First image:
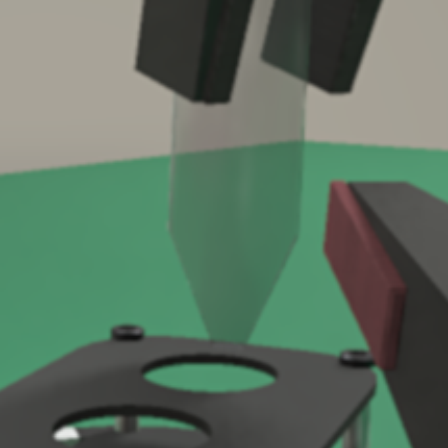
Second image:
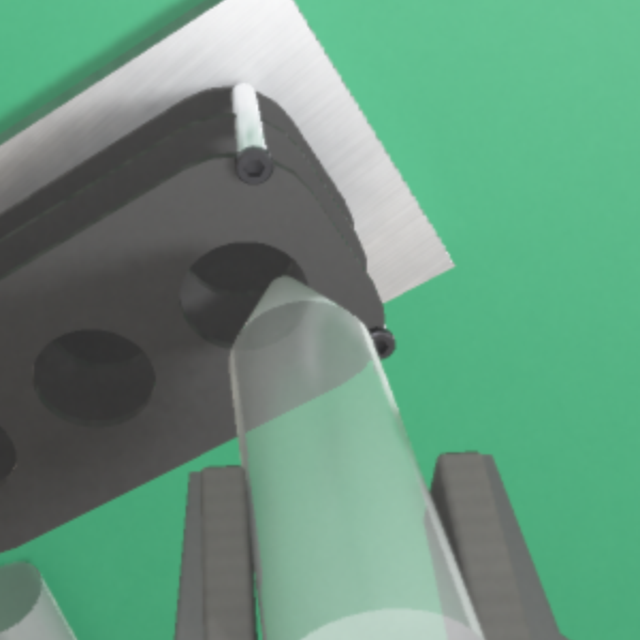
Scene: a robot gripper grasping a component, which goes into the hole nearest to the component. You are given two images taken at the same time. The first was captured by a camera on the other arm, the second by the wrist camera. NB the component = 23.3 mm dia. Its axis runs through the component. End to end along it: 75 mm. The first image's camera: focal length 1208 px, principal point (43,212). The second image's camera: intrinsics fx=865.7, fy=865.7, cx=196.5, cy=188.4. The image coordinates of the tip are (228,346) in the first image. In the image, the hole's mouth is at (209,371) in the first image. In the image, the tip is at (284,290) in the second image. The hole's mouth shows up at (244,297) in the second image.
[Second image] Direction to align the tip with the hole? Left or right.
left
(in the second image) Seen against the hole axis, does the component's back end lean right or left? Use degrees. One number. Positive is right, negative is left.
2
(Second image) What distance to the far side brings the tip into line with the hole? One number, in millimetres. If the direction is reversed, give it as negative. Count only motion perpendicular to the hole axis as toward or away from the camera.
2
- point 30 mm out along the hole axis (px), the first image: (210,202)
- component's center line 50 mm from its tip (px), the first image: (240,68)
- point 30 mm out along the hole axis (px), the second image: (254,405)
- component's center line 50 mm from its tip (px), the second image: (335,500)
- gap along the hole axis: 3 mm
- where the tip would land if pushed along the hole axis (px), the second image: (282,281)
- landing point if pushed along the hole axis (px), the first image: (228,361)
